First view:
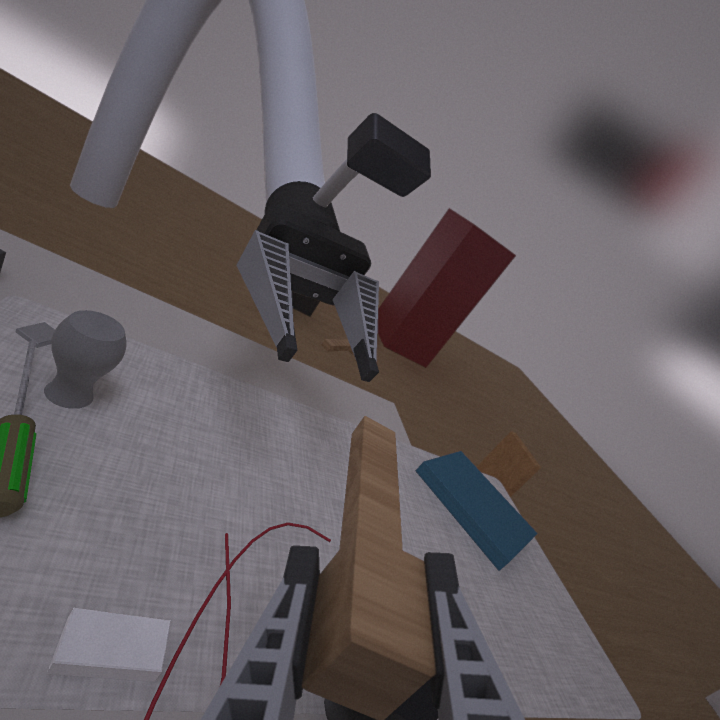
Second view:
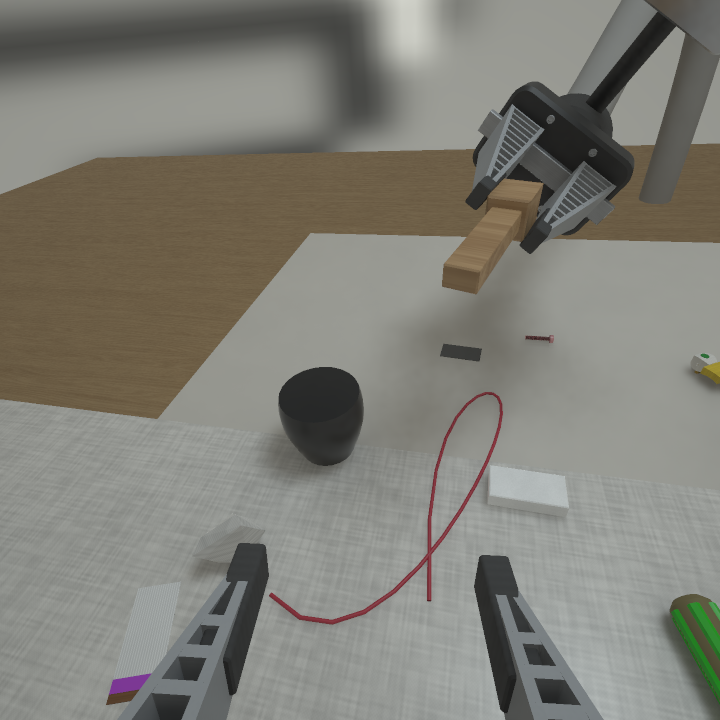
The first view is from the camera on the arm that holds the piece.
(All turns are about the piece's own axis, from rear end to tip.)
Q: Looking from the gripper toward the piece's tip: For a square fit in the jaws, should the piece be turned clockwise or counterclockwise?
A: Counterclockwise
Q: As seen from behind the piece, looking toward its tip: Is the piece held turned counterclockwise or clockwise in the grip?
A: Clockwise
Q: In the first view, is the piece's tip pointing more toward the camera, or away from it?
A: Away
